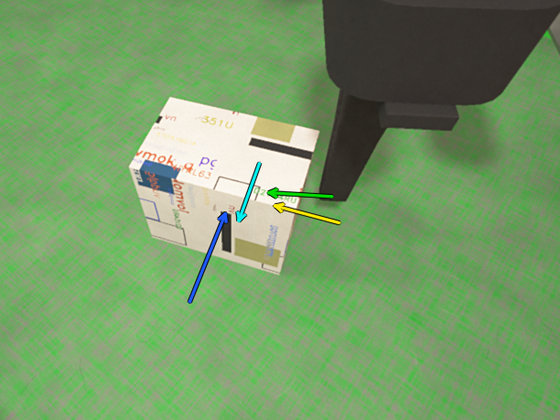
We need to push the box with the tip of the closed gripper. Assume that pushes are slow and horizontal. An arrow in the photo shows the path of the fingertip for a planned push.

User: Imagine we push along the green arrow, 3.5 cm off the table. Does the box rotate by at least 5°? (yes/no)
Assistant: no

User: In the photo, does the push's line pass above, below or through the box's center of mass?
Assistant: Through it

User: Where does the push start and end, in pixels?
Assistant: From [331, 196] to [269, 192]
